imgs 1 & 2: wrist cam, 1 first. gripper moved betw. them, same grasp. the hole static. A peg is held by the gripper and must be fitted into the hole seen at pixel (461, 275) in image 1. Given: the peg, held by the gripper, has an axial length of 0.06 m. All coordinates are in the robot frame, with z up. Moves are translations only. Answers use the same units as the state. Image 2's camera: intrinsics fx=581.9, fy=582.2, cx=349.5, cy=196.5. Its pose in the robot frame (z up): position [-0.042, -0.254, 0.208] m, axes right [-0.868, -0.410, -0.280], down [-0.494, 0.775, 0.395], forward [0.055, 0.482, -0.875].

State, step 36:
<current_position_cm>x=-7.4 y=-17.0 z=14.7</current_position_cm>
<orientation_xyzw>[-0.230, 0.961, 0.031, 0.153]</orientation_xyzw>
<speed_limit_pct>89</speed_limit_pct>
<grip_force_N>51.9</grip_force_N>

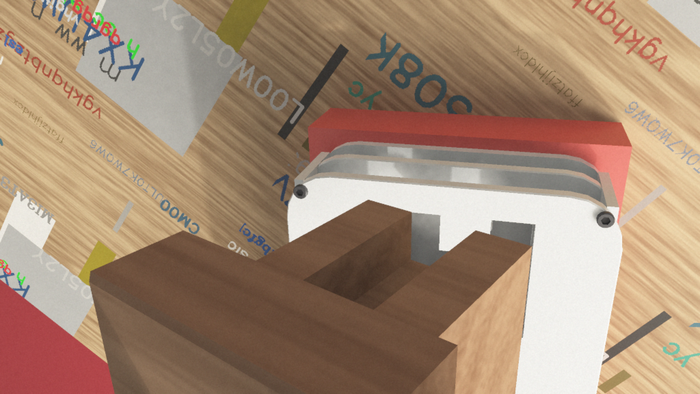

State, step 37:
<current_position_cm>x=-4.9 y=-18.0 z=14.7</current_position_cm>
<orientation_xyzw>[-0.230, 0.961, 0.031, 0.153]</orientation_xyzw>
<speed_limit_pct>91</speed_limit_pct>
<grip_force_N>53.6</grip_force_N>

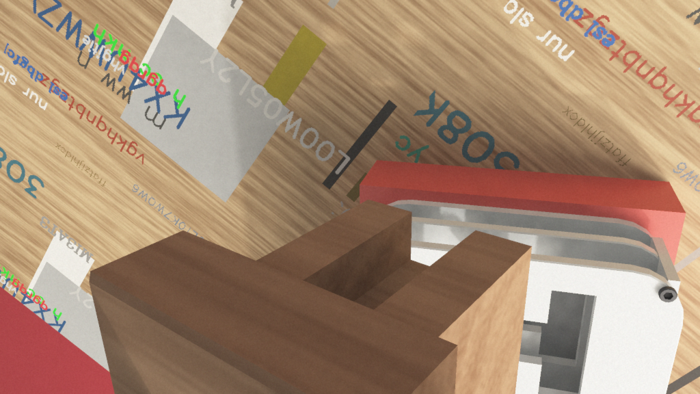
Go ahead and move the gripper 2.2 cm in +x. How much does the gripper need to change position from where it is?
x=2.2 y=0.0 z=0.0

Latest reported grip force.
53.6 N

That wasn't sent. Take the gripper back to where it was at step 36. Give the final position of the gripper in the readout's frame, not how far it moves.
x=-7.4 y=-17.0 z=14.7
